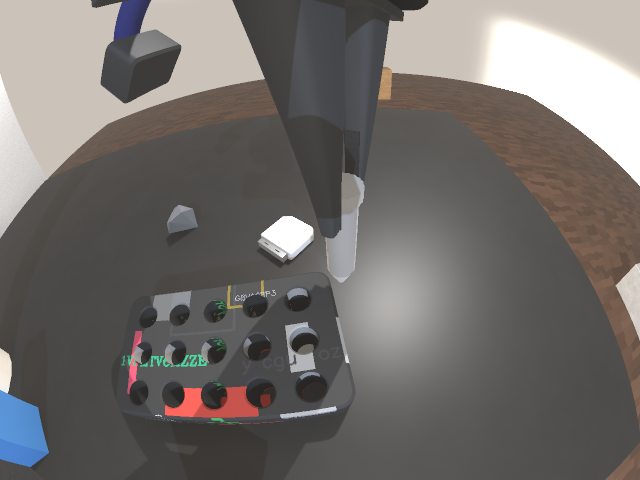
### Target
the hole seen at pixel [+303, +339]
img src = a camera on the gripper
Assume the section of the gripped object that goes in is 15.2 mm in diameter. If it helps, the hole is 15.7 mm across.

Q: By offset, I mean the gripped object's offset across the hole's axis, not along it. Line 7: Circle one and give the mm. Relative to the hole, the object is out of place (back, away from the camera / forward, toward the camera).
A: Back, away from the camera, 33.8 mm
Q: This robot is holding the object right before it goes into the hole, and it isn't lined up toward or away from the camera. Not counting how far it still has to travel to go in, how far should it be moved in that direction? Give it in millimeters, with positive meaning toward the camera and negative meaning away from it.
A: +33.8 mm
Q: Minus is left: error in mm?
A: 24.8 mm
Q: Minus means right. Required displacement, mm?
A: 24.8 mm
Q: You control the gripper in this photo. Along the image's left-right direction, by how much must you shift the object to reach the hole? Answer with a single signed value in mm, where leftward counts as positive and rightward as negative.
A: +24.8 mm
